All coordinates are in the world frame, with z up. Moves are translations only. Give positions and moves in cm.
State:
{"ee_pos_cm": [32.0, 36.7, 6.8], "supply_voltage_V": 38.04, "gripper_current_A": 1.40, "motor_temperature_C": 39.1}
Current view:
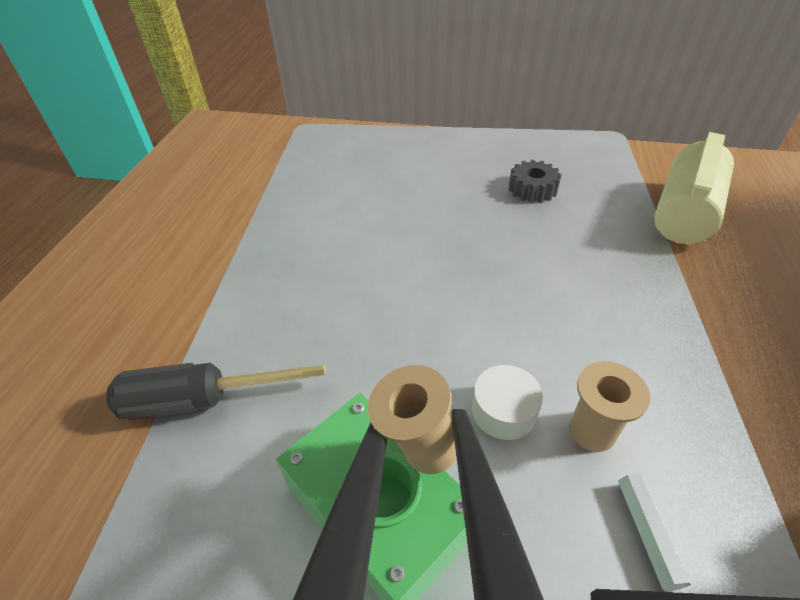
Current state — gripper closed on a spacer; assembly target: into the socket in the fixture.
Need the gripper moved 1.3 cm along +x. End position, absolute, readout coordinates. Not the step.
[33.3, 36.7, 6.8]
